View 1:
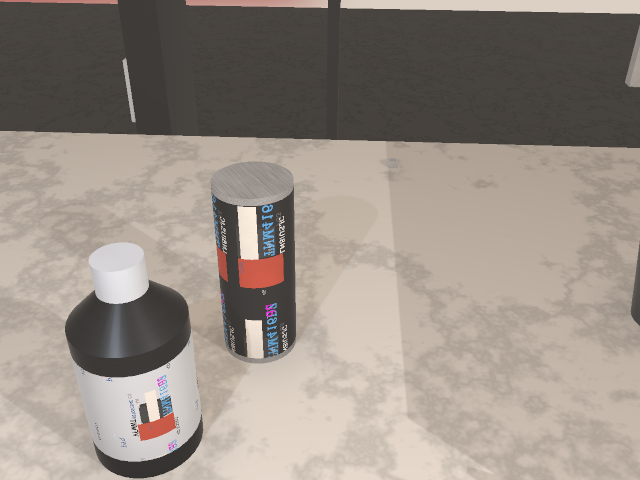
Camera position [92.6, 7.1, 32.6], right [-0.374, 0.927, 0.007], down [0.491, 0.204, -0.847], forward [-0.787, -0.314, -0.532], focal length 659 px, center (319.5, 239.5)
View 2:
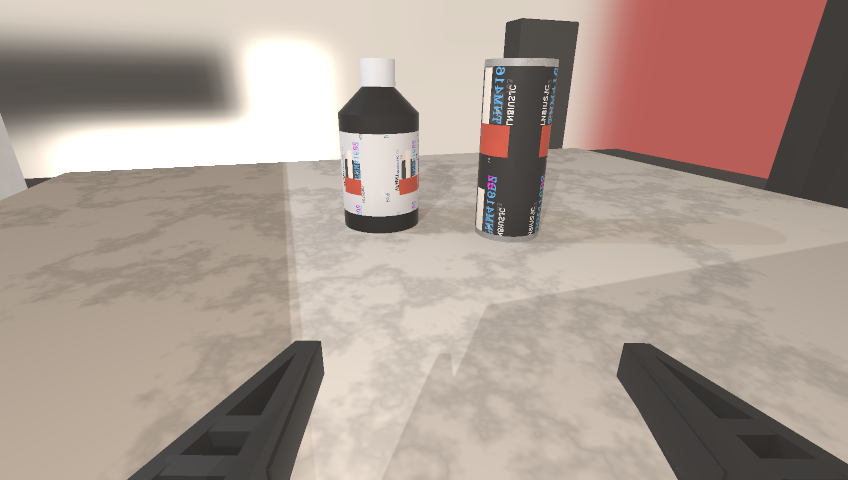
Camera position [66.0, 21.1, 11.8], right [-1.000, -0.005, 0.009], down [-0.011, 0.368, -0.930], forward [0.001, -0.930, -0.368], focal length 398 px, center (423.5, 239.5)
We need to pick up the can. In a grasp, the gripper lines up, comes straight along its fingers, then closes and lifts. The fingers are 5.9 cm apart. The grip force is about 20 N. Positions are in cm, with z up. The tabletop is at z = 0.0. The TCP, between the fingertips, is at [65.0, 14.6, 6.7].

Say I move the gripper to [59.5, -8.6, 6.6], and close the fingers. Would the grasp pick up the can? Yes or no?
No

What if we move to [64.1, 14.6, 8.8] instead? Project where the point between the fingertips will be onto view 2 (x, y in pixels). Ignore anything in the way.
[526, 263]

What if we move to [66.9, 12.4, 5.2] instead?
[387, 351]

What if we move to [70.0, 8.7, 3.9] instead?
[312, 315]

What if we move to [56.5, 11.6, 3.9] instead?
[744, 372]

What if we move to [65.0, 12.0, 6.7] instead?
[459, 293]

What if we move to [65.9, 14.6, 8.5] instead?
[430, 276]

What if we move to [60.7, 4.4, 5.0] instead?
[539, 244]

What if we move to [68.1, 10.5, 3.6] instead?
[355, 353]
